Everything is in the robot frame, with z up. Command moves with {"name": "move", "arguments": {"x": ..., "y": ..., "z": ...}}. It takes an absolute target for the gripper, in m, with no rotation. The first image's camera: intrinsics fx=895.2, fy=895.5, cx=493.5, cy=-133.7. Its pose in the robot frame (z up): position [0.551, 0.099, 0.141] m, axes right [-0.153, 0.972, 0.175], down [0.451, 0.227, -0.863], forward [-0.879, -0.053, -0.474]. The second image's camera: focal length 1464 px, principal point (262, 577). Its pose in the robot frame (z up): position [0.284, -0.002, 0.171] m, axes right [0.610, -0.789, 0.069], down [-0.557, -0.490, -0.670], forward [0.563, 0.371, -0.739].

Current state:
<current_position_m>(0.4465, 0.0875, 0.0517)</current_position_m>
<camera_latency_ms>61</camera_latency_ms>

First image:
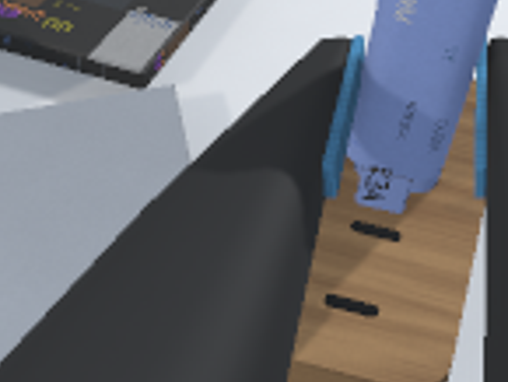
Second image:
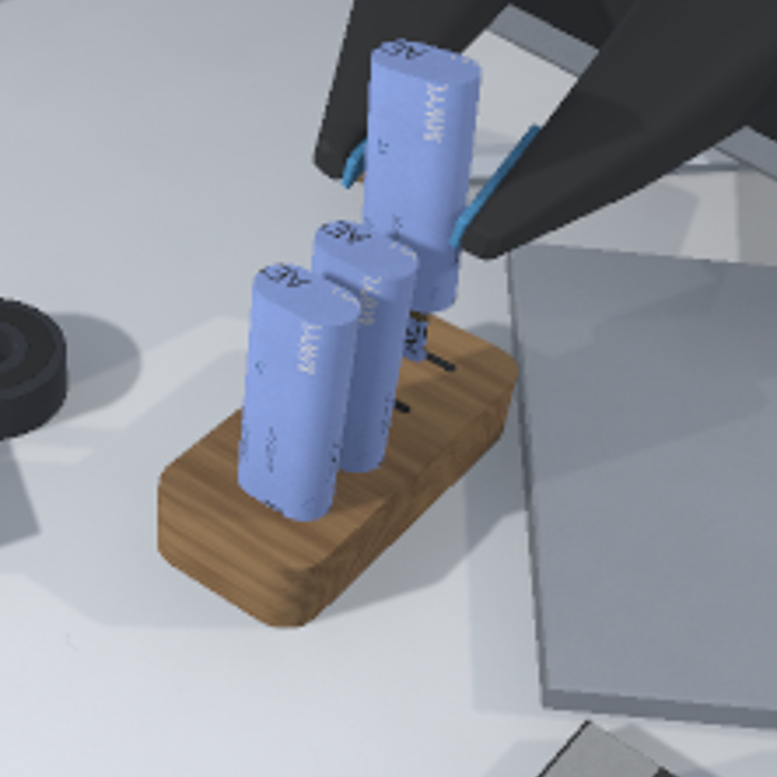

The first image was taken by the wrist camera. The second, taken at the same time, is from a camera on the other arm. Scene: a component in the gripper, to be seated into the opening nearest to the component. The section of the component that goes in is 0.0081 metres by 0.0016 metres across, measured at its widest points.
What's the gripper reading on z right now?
0.0517

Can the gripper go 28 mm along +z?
{"name": "move", "arguments": {"x": 0.4465, "y": 0.0875, "z": 0.0797}}

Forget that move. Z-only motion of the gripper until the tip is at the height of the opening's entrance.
{"name": "move", "arguments": {"x": 0.4465, "y": 0.0875, "z": 0.0430}}
